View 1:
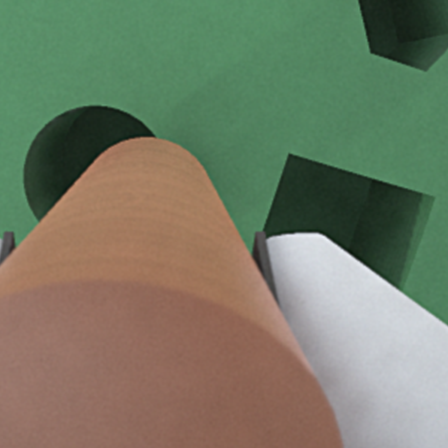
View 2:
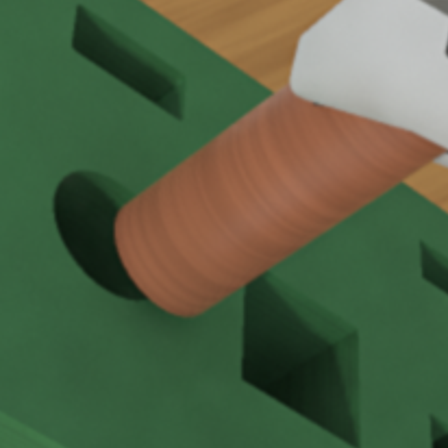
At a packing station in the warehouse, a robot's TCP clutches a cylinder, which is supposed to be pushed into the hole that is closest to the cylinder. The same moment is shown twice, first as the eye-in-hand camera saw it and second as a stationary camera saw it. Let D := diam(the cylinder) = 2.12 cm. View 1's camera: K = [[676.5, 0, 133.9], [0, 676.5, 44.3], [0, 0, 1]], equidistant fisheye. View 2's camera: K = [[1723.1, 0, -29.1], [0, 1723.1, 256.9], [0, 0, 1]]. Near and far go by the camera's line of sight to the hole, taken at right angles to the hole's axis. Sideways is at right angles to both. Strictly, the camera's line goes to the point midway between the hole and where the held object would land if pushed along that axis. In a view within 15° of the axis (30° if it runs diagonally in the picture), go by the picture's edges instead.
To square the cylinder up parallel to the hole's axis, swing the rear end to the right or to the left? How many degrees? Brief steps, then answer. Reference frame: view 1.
Leading end at (146, 204)
50 mm back along its center line: (134, 304)
If it were straight, that would be at (116, 304)
The difference has a component of 18.0 px to the right
At about 11.87 px/mm, that's 18.0 / 11.87 = 1.5 mm
Its rear end leans asin(1.5 / 50) = 2° that way, so its leading end points to the left
=> left, 2°

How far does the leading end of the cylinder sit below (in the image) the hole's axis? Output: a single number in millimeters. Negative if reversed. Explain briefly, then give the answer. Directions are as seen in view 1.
Leading end at (146, 204), hole at (95, 179)
Gap along the axis ≈ 2.4 mm
Pushed straight in, it lands at (147, 201)
Its miss has a component of 21.7 px toward the bottom of the picture
Scale that way ≈ 6.13 px/mm
Offset = 21.7 / 6.13 = 3.5 mm
=> 3.5

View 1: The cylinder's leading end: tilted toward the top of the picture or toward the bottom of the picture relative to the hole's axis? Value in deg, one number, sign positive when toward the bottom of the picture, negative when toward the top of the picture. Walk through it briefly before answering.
Leading end at (146, 204)
50 mm back along its center line: (134, 304)
If it were straight, that would be at (116, 304)
The difference has a component of 0.3 px toward the top of the picture
At about 11.03 px/mm, that's 0.3 / 11.03 = 0.0 mm
Its rear end leans asin(0.0 / 50) = 0° that way
=> 0
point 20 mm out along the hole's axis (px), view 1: (76, 199)
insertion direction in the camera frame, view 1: [0.07, 0.06, 1.00]
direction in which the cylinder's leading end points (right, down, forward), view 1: [0.04, 0.06, 1.00]
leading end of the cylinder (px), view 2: (164, 257)
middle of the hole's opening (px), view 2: (112, 234)
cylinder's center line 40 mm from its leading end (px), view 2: (352, 126)
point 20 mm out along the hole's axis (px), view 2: (196, 169)
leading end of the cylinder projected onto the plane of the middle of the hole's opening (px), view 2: (154, 265)
